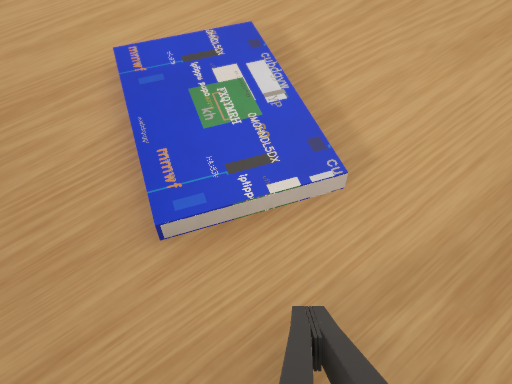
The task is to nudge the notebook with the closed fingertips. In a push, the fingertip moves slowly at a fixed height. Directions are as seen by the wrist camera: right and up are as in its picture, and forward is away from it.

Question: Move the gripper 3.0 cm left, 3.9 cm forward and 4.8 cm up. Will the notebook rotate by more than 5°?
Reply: No.
